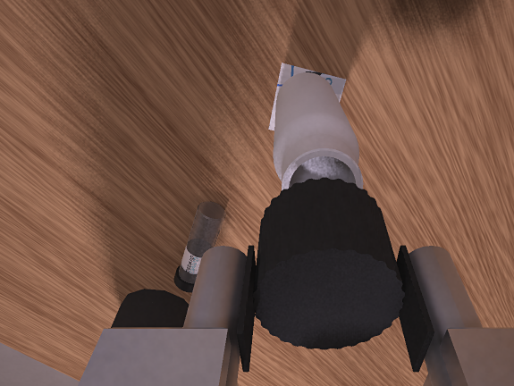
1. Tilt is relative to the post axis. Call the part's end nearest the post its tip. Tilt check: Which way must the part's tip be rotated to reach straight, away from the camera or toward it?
The tip must be rotated 6.4° away from the camera.
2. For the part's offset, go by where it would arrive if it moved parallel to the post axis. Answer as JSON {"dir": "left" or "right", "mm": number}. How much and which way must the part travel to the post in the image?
{"dir": "right", "mm": 2}
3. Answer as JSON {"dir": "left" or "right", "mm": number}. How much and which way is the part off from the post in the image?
{"dir": "left", "mm": 2}
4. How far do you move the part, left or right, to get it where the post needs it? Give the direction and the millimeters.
2 mm right
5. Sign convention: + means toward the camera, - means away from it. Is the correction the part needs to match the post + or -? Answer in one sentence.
The correction is -.
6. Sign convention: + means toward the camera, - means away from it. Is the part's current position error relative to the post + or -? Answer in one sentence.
The error is +.
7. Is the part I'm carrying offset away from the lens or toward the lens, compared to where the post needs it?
It's offset toward the lens.
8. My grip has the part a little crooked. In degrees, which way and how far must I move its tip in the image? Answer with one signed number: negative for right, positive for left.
2.7°
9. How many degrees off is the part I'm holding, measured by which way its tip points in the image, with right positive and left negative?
2.7°
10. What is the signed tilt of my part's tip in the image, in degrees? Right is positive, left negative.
2.7°
